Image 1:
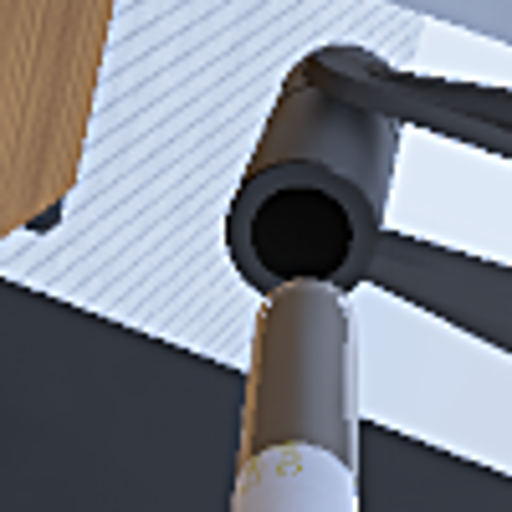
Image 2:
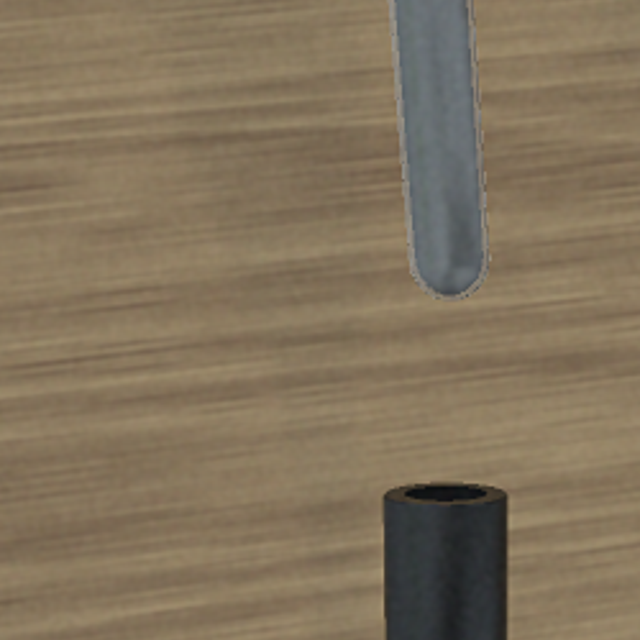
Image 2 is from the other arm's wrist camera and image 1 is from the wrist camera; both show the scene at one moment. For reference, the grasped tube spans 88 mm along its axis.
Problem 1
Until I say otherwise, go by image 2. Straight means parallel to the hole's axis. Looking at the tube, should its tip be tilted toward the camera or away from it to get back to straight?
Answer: toward
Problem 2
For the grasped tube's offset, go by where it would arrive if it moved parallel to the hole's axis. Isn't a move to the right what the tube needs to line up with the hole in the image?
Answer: No
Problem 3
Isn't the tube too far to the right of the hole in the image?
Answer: Yes
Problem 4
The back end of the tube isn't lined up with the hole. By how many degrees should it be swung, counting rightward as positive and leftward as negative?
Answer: +4°
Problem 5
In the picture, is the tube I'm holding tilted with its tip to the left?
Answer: No
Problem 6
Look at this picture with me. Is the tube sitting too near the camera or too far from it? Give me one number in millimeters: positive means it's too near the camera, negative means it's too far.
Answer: +3 mm
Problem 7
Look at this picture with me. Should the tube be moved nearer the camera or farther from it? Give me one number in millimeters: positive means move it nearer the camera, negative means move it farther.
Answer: -3 mm
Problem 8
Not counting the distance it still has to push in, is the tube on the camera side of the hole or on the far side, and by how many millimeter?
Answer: On the camera side, 3 mm.
